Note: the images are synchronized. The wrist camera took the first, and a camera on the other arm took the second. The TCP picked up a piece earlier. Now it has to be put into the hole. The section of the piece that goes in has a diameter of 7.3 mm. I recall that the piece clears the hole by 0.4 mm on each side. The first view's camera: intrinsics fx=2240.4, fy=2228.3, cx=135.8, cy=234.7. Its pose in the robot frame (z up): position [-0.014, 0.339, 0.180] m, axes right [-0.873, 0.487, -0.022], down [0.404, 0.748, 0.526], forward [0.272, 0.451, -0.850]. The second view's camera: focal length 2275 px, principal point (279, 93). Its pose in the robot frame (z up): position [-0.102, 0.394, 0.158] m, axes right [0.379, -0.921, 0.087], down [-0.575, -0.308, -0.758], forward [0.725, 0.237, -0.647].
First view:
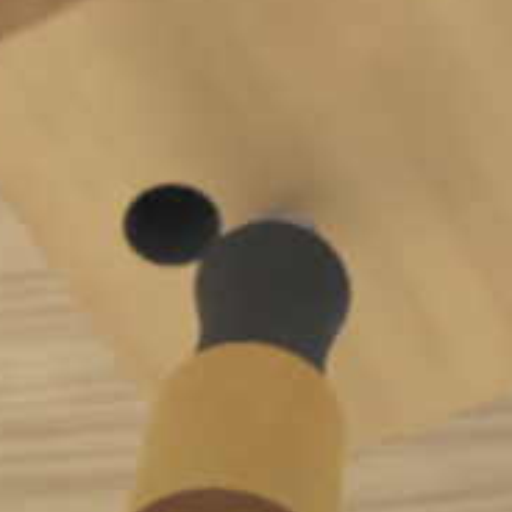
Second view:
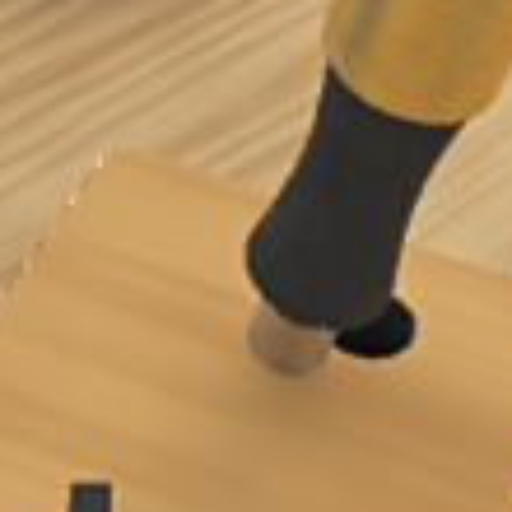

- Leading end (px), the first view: (280, 246)
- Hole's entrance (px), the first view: (172, 225)
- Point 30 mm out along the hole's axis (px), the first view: (169, 429)
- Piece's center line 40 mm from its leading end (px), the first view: (242, 460)
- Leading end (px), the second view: (286, 344)
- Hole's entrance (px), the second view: (368, 323)
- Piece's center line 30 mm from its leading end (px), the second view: (390, 105)
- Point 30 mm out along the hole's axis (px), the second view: (410, 65)
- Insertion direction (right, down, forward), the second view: [-0.09, 0.76, 0.65]
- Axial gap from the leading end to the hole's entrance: 3 mm
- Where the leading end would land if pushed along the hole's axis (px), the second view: (283, 364)
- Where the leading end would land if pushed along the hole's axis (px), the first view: (279, 230)
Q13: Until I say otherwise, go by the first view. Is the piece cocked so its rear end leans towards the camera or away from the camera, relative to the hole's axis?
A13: Towards
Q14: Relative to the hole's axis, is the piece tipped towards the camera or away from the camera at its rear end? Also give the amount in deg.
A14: Towards, 10°
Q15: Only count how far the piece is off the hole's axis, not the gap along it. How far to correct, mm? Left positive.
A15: 9 mm
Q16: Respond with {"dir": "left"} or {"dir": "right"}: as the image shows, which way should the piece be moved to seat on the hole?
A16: {"dir": "left"}
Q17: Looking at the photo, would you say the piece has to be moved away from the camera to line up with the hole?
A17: No
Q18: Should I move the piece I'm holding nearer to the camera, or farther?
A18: I should move it nearer.
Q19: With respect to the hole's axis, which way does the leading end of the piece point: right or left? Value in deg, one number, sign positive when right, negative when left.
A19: 6
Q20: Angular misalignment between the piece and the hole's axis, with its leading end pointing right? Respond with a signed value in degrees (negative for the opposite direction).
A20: 6
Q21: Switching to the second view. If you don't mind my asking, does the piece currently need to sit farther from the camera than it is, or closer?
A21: farther
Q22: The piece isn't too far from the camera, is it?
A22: No, it isn't.
